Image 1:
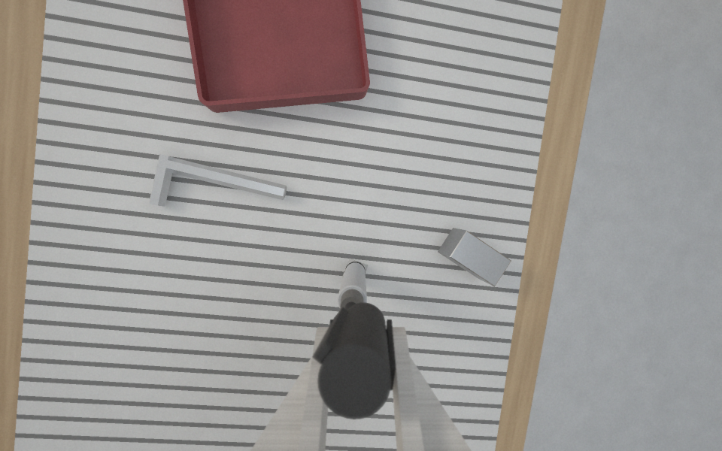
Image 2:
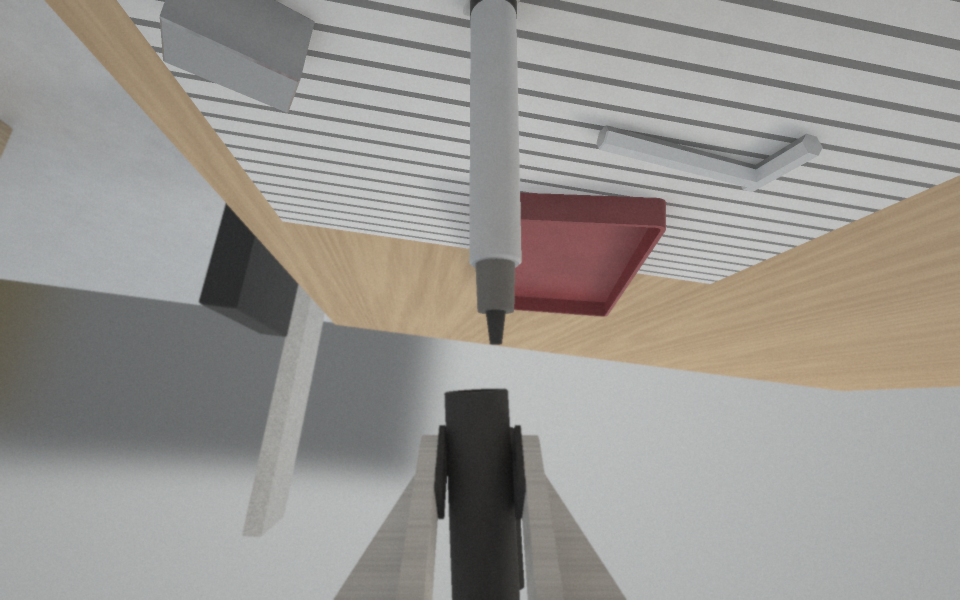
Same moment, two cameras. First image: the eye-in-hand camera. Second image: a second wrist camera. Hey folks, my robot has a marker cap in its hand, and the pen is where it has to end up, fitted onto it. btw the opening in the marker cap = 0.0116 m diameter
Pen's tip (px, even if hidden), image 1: (350, 313)
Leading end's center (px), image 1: (363, 324)
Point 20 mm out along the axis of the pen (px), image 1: (348, 331)
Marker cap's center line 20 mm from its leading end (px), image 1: (360, 341)
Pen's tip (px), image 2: (495, 344)
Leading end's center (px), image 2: (476, 390)
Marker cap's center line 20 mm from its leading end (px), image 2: (480, 477)
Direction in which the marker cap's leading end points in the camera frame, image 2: [-0.05, -0.99, 0.15]
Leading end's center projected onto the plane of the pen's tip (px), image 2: (476, 344)
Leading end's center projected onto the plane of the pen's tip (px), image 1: (363, 314)
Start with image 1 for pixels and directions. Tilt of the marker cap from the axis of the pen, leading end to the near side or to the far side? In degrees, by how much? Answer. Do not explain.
4° to the far side
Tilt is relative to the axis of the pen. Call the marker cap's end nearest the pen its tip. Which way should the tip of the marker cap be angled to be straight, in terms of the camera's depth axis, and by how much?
Toward the camera, 4°
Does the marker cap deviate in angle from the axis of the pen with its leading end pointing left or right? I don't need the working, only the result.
Right
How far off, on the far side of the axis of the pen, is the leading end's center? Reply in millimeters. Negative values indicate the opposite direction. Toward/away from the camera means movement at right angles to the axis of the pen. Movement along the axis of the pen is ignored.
0.3
